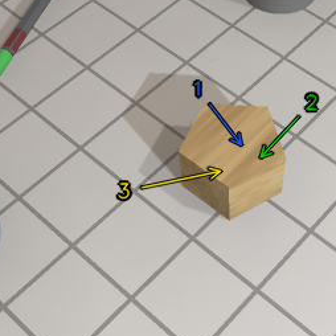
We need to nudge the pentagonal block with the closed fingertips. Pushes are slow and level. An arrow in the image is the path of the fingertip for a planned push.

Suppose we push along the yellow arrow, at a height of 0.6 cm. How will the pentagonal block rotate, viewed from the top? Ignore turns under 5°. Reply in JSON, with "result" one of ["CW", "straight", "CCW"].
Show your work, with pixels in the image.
The push goes from (141, 187) to (220, 171).
In the image, it goes mostly right.
The center of mass is at (233, 158). Projected to the push's height, it's at (233, 168).
The push's line passes through the center of mass.
Pushing right, through the center of mass, slides it with almost no turn.
Answer: {"result": "straight"}
